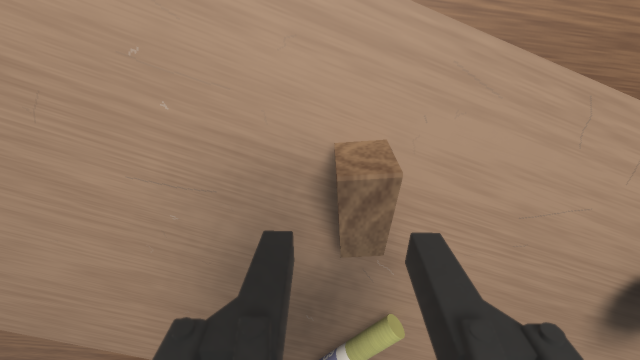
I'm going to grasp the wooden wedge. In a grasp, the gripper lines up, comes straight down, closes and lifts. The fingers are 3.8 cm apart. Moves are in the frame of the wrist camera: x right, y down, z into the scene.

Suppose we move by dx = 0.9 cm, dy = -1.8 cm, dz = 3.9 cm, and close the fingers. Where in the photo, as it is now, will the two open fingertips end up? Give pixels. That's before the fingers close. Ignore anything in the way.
[320, 188] and [401, 189]

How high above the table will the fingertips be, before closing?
1.4 cm

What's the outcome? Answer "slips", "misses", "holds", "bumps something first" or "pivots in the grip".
holds
